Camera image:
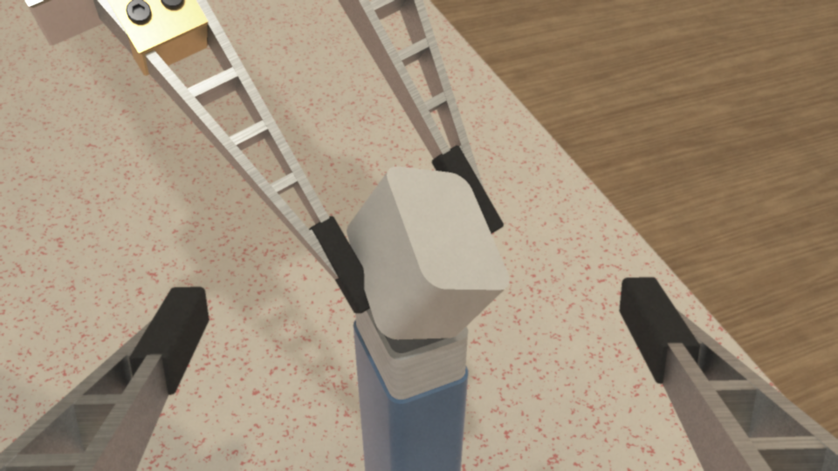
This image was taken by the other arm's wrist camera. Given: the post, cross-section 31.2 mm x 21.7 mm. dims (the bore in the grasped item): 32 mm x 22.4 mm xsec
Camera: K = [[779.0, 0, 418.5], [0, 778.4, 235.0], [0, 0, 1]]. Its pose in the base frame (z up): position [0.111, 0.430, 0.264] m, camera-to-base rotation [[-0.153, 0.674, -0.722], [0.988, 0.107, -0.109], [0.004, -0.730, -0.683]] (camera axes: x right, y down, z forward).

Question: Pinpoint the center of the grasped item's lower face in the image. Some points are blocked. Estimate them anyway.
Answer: (402, 278)

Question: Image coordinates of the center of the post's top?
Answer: (409, 306)

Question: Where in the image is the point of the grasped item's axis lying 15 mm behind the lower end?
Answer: (433, 243)

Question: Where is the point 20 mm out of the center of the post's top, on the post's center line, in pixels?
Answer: (408, 251)

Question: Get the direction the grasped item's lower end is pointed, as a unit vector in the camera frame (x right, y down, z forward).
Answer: [-0.49, 0.59, 0.65]

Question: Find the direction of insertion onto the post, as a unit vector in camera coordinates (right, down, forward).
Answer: [0.00, 0.73, 0.68]

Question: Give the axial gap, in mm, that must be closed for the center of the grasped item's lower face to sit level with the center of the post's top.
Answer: 13.3 mm

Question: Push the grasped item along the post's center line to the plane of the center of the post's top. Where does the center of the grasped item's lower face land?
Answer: (403, 314)

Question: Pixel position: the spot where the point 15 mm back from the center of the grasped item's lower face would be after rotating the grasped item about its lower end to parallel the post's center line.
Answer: (402, 234)

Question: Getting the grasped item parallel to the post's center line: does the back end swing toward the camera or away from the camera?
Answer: Away

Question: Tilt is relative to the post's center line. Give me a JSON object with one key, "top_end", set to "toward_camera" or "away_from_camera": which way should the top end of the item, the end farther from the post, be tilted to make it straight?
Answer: {"top_end": "away_from_camera"}

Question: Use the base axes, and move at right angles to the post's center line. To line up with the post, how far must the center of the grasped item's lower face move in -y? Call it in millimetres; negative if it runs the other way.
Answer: -1.0

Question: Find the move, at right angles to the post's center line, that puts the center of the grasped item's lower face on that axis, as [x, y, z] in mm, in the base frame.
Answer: [-3.0, 1.0, 0.0]

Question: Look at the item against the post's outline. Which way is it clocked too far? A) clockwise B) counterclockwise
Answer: A

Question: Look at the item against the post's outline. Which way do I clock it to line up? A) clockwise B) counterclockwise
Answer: B

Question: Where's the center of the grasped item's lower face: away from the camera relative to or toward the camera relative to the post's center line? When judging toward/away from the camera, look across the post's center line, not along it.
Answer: Toward

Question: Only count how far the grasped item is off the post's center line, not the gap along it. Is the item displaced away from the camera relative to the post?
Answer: No

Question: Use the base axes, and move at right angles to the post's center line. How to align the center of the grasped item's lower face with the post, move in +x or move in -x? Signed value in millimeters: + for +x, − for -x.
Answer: -3.0

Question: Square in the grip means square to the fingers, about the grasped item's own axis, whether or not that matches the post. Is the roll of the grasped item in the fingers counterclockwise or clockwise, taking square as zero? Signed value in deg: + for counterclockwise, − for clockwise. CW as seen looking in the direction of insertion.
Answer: -20

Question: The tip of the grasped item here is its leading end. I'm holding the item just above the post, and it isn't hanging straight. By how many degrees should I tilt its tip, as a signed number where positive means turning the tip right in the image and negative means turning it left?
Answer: 29°

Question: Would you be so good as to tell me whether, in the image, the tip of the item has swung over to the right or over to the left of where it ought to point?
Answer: It has swung 29° over to the left.
